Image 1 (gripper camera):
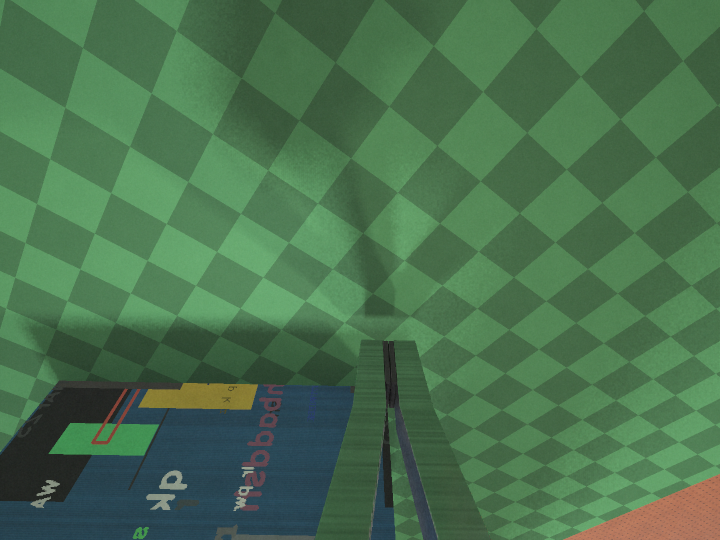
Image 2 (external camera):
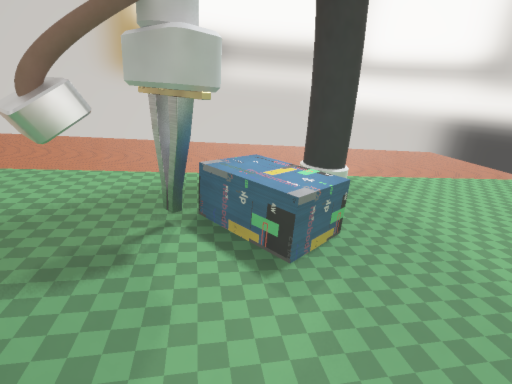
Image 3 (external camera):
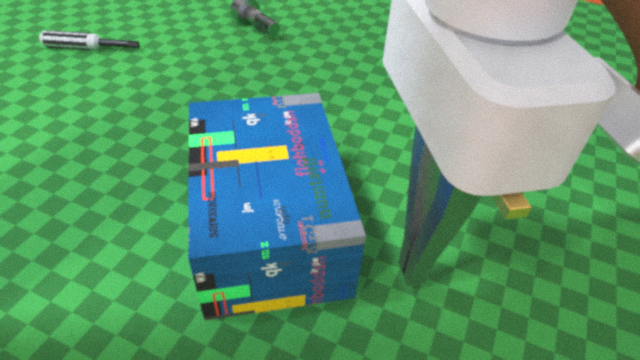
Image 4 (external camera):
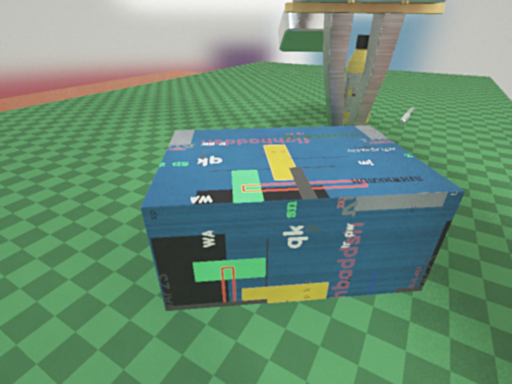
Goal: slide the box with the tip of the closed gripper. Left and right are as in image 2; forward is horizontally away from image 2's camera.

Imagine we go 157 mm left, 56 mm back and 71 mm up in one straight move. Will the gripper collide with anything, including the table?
No.
